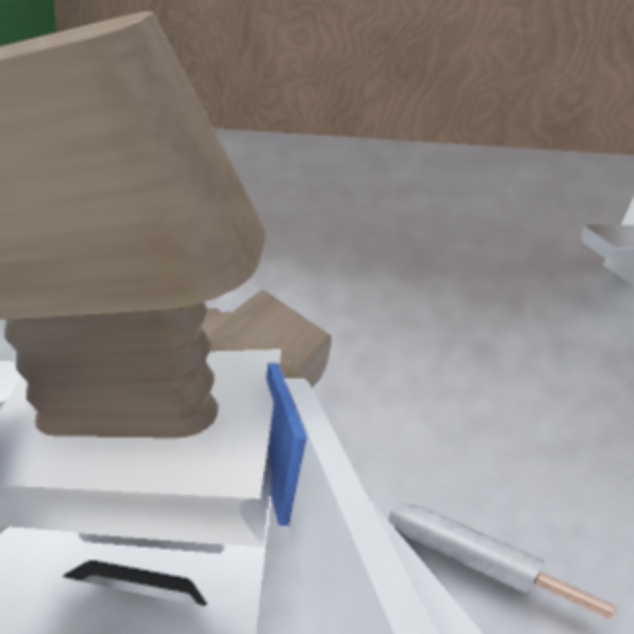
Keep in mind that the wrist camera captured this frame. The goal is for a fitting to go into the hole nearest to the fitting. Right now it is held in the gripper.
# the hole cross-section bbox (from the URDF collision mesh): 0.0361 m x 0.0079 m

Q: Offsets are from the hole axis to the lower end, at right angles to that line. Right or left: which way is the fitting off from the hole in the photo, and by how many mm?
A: Right, 4 mm
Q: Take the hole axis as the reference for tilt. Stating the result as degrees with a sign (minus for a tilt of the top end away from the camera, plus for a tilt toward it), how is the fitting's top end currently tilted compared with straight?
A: +2°
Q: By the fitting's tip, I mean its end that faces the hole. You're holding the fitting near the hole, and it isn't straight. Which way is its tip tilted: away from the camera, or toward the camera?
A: away
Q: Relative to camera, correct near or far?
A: Near
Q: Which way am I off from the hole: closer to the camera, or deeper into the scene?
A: Deeper into the scene.
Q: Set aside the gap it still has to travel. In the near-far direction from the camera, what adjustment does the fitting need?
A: Move it nearer the camera.
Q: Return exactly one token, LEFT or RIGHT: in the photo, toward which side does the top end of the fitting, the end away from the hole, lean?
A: LEFT
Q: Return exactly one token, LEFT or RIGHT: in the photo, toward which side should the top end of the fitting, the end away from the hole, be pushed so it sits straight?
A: RIGHT
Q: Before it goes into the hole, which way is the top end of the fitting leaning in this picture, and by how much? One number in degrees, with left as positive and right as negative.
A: 10°
